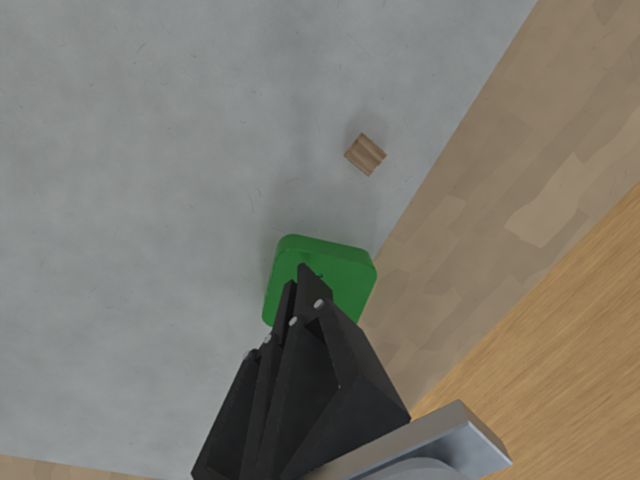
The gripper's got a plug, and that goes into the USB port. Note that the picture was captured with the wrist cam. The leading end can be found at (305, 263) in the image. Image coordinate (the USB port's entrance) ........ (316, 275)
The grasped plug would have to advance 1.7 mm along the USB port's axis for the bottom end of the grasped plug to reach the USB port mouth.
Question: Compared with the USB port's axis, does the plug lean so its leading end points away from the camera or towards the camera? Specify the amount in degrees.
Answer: Unclear from this view: probably between 20 degrees towards and 15 degrees away. I'd look again from closer, or from another side.
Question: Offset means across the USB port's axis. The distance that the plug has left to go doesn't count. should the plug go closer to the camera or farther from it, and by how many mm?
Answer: farther from the camera, 11.2 mm
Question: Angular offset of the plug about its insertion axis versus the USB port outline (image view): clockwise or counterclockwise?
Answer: clockwise
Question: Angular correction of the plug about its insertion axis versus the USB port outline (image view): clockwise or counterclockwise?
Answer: counterclockwise
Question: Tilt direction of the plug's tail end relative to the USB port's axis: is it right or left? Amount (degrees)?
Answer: Unclear from this view: somewhere between 12 degrees left and 22 degrees right. A closer look or another angle would help.
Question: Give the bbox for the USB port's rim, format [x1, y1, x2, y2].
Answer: [310, 272, 323, 277]
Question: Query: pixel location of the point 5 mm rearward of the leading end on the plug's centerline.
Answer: (305, 267)
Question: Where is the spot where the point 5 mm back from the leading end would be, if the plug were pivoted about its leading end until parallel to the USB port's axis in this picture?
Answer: (305, 267)
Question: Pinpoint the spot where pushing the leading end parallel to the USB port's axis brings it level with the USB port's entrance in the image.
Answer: (305, 262)
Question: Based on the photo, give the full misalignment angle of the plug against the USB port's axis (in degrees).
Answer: 0 degrees
